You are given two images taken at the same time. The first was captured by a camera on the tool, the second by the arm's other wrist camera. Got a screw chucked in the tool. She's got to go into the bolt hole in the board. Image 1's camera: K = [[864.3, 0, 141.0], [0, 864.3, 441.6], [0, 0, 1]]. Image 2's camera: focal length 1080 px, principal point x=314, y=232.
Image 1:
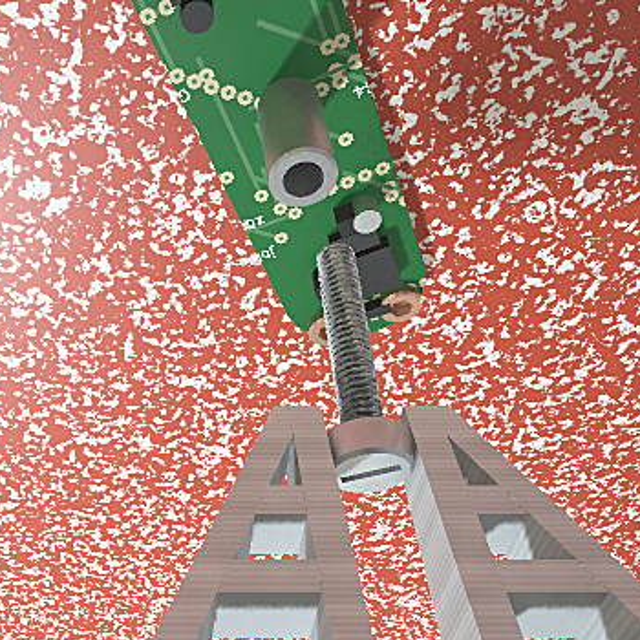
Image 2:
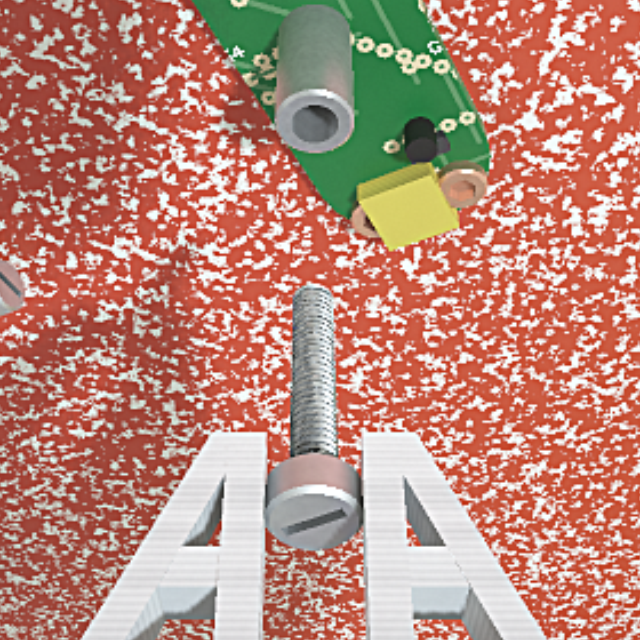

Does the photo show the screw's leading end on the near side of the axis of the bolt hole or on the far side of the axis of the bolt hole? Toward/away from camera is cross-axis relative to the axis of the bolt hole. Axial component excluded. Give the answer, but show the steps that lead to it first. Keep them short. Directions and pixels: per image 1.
Image 1: leading end at x=335, y=256, bolt hole at x=303, y=179
Image 2: leading end at x=313, y=298, bolt hole at x=314, y=124
Let g be the gap along the axis, d the offset away from image 1's camera, and s the offset to the right in image 1
s ≈ 1.7 mm
In image 1 it looks 8.3 mm out along the axis: 0.58 g + 0.82 d - 0.01 s = 8.3
In image 2 it looks 16.4 mm out along the axis: 0.61 g - 0.75 d + 0.25 s = 16.4
Solving: g = 20.7 mm, d = -4.5 mm
Final answer: Near side

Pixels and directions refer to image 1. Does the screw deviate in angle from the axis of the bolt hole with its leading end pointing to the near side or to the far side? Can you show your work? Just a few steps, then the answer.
If it were straight, the screw would be seen about 40° from end-on
It's seen about 46° from end-on
Its back end leans 46 - 40 = 6° to the far side, so its leading end points to the near side
Final answer: Near side

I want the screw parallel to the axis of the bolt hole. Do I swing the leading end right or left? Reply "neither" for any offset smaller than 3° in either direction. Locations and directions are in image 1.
neither

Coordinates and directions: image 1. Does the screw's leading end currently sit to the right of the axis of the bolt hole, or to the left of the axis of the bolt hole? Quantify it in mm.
Right, 1.7 mm
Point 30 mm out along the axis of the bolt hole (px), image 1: x=338, y=353
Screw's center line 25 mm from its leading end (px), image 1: x=368, y=463
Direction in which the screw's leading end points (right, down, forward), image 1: [0.00, -0.84, 0.54]
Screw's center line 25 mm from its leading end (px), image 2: x=314, y=511
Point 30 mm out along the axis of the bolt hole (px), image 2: x=314, y=340
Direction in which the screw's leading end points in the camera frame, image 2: [0.00, -0.60, 0.80]
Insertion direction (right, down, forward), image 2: [0.00, -0.69, 0.73]
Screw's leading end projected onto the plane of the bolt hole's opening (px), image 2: x=313, y=159
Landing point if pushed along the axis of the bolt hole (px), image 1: x=310, y=144

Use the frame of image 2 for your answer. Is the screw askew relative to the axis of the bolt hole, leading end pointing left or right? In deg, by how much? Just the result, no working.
0°
